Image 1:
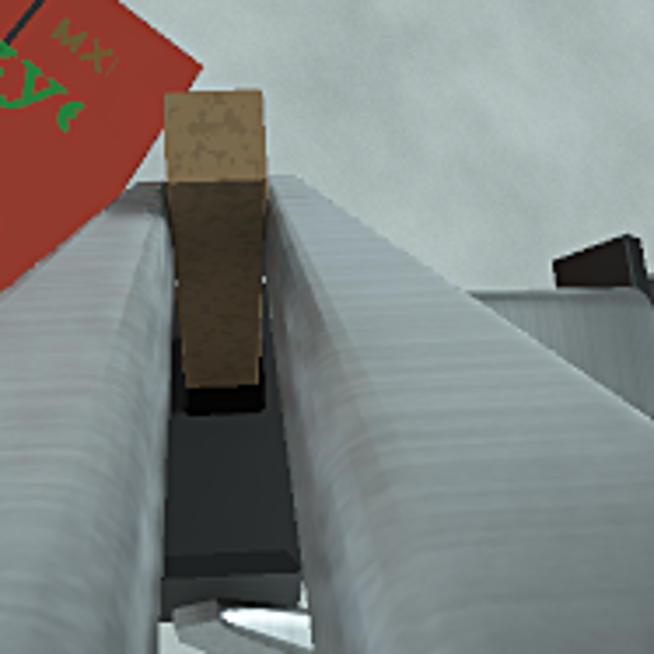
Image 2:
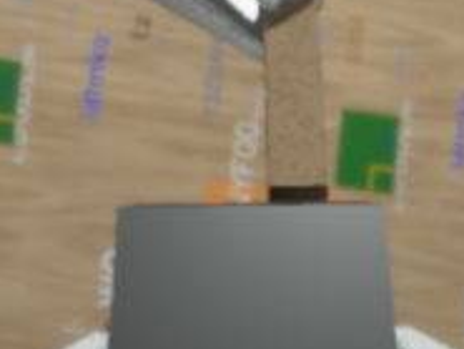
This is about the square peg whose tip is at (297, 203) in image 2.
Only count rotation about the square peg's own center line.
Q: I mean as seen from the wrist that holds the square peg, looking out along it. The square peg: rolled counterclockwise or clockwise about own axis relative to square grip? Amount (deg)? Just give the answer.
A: 0 degrees
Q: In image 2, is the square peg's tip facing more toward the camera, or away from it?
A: toward
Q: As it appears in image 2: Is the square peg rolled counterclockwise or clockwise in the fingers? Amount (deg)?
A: 0 degrees
